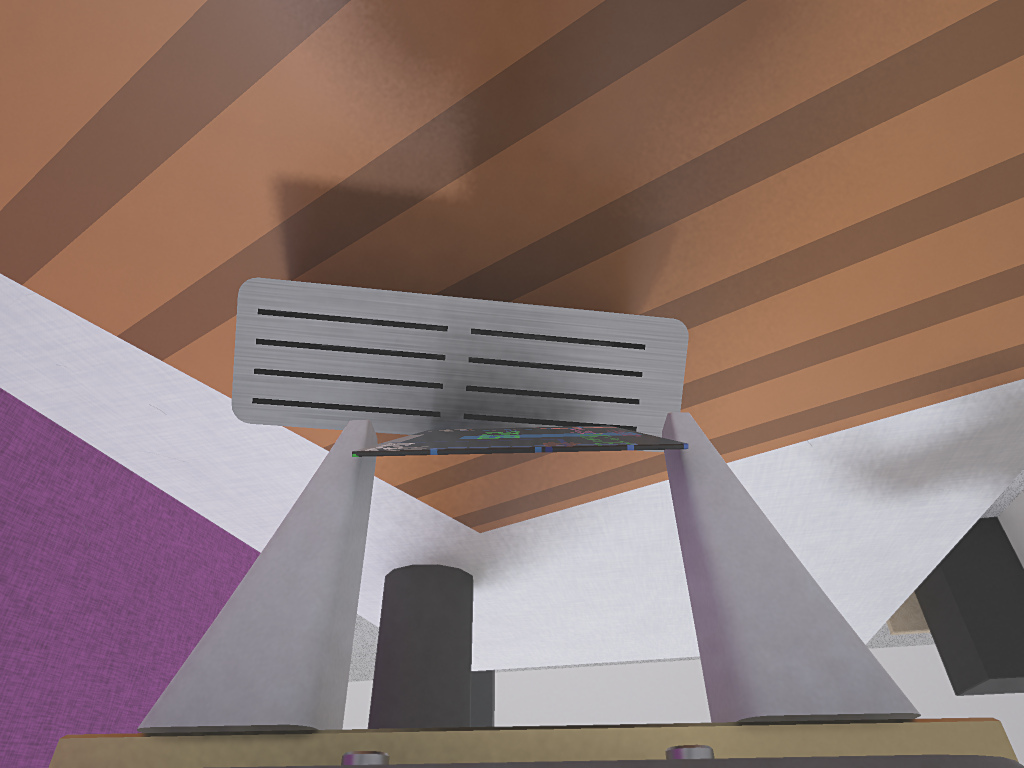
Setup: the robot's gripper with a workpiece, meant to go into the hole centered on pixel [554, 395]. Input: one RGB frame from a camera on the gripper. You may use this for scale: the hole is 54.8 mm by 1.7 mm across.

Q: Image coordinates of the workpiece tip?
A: (519, 429)
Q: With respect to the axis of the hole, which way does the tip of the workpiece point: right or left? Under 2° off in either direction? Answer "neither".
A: right
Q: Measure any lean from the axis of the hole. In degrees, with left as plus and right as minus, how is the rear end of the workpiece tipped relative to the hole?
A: +7.6°
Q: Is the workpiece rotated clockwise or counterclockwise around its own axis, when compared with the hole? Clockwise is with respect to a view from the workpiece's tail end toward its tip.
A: counterclockwise
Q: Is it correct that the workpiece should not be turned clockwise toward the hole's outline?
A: No
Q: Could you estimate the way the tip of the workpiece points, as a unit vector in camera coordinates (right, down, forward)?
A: [0.01, 0.03, 1.00]
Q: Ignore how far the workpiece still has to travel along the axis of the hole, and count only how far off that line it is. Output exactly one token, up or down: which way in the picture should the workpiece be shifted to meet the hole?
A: up
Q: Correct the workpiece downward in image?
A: No
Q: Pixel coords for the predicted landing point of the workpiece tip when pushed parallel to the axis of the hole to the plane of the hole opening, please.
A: (517, 426)
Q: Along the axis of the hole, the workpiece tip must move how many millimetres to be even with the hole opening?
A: Hard to tell from nearly end-on: about 1 to 21 mm. A look from the side would help.
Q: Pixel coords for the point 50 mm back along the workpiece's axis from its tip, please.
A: (519, 438)
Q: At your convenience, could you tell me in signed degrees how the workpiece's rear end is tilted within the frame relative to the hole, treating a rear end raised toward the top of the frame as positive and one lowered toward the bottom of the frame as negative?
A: +6.6°
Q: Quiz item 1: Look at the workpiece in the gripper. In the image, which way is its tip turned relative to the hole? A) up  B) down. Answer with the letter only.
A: B
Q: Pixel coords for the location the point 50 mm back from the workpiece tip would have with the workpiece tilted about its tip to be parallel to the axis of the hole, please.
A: (549, 463)
